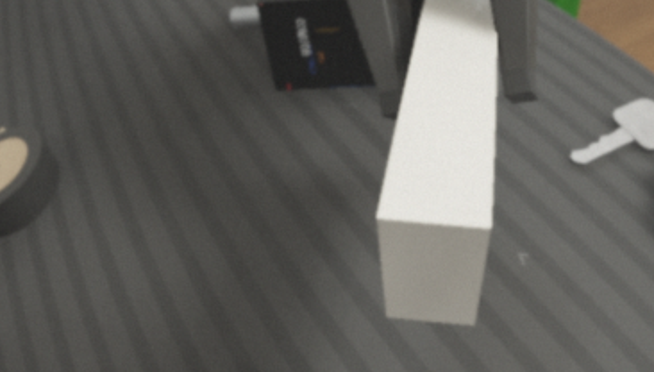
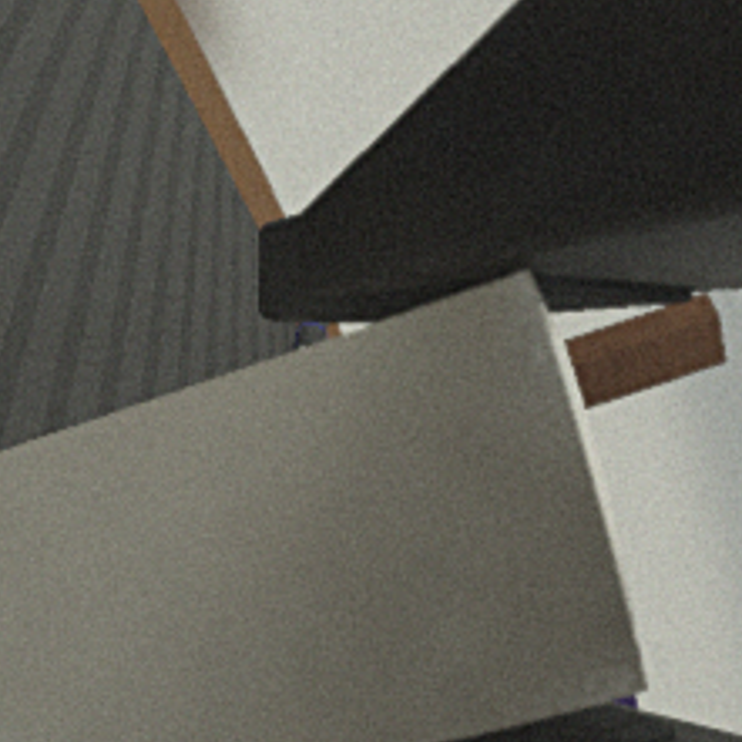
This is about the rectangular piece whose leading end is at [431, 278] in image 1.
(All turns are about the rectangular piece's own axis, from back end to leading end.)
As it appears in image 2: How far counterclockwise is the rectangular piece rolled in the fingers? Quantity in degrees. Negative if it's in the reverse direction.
18

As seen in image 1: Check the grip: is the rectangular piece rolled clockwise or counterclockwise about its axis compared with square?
clockwise

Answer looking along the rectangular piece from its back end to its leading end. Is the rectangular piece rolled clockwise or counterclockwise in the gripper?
counterclockwise

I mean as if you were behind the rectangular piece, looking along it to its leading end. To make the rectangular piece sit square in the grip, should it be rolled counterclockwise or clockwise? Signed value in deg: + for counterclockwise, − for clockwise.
-18
